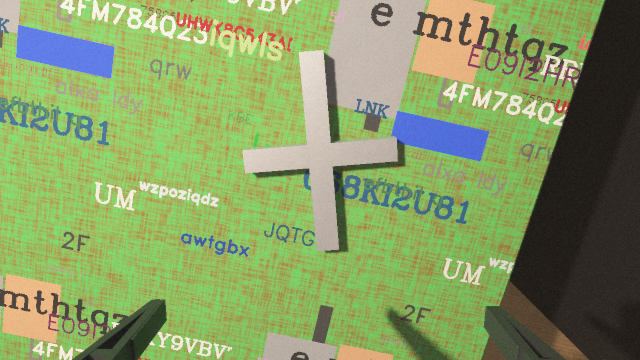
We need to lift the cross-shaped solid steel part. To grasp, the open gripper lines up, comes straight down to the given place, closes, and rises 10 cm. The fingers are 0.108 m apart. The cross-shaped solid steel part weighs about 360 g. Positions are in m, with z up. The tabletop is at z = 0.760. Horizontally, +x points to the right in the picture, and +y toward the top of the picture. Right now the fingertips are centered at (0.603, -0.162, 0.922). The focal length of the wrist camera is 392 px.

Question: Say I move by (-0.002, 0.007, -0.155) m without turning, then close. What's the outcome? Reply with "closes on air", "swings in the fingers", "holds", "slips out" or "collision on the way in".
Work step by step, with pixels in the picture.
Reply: Open fingertips: (249, 189) and (398, 192)
Their height above the table: 0.008 m
Way in: clear.
The fingers overlap it by 0.004 m from their tips.
Width at the pads: 0.016 m
Once gripped, the pads press on it about 5° from head-on.
Weight: about 360 g
Center of mass: (320, 154), 0.026 m horizontally from the middle of where it's gripped
The pads can hold that.
Answer: holds

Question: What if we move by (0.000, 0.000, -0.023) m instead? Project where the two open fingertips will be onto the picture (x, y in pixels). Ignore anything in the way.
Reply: (190, 279) and (461, 284)

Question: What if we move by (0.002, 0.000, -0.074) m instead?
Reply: (227, 236) and (432, 239)

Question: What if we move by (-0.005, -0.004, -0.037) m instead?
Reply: (190, 273) and (438, 278)

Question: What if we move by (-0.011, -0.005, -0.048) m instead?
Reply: (185, 266) and (418, 270)
